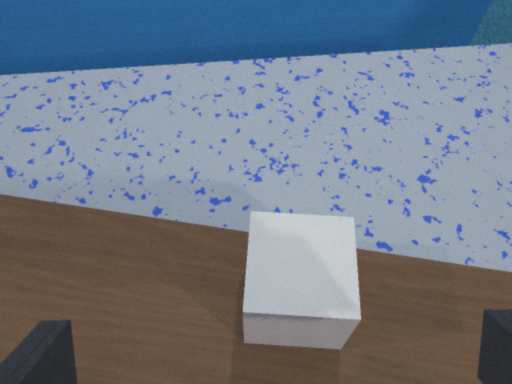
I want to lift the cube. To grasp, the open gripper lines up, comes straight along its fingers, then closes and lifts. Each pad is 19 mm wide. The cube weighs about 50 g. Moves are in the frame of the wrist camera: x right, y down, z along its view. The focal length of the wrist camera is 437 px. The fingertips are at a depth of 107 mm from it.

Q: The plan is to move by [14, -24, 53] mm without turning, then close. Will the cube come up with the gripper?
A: Yes

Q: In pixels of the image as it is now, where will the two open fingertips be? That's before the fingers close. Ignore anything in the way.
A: [174, 234] and [444, 229]

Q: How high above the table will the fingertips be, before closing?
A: 37 mm
